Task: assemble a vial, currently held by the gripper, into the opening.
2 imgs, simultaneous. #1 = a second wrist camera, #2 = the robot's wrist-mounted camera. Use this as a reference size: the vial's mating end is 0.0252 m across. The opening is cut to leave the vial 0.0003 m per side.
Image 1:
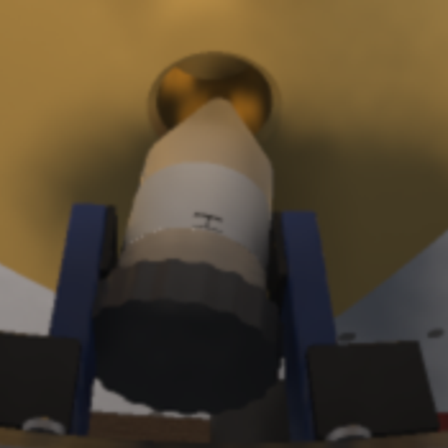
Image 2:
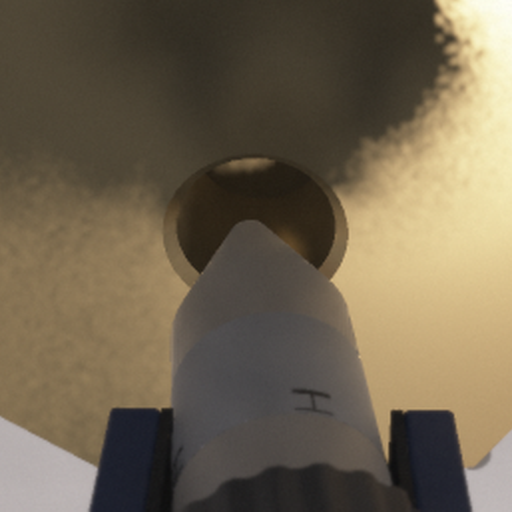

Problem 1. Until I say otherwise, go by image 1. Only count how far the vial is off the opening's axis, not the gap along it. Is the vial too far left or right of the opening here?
right
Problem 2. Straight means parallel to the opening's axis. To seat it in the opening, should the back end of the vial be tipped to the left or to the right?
right
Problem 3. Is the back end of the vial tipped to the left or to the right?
left
